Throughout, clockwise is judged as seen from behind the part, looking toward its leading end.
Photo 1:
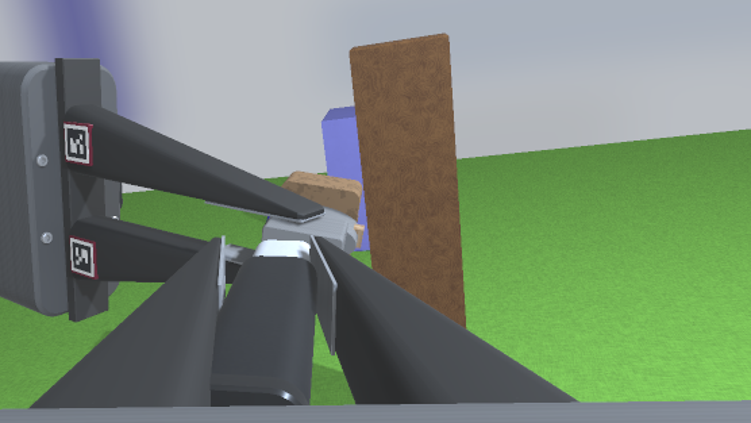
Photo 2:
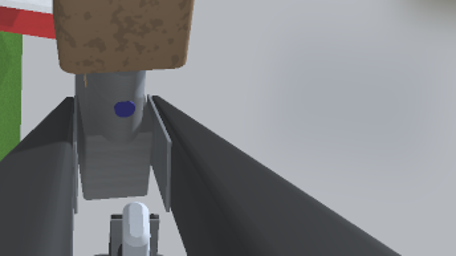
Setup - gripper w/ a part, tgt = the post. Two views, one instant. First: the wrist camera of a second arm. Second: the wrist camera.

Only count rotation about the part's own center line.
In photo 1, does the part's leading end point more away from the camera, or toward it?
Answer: Toward
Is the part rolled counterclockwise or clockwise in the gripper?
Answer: Counterclockwise
